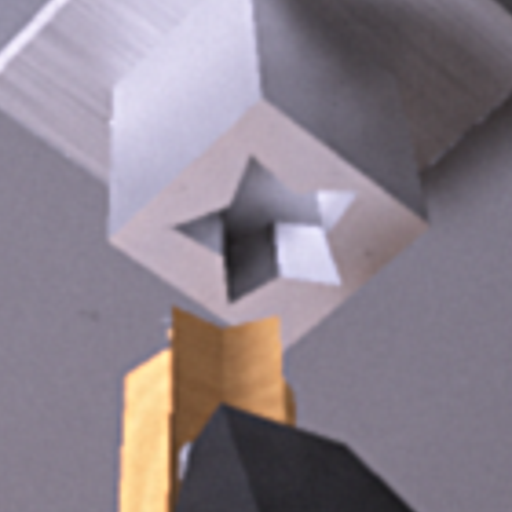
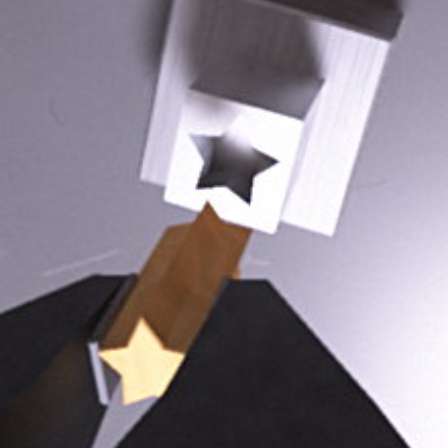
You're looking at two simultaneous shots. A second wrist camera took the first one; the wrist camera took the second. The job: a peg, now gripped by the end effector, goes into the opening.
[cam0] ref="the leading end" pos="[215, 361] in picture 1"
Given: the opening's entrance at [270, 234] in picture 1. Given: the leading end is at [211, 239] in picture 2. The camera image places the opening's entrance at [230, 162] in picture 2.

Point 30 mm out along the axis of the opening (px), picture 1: [295, 492]
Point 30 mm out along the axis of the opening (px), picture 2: [175, 245]
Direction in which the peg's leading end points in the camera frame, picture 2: [0.04, -0.46, 0.89]
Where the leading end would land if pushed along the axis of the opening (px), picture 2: [239, 192]
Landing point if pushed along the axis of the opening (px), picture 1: [208, 223]

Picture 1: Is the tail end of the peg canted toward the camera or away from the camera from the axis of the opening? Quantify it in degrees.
Away, 1 deg

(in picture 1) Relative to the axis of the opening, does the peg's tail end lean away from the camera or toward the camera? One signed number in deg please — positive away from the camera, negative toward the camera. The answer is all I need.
1

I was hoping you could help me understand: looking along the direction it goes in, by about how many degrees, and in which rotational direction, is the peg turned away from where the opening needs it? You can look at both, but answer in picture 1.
16° counterclockwise

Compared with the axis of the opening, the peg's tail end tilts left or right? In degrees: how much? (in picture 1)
Left, 2 deg

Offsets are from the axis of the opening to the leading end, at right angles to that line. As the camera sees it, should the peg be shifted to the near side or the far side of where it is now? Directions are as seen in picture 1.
the far side

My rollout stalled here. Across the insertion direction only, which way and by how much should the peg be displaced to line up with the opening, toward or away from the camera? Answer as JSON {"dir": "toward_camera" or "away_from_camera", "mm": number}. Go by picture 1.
{"dir": "away_from_camera", "mm": 1.6}
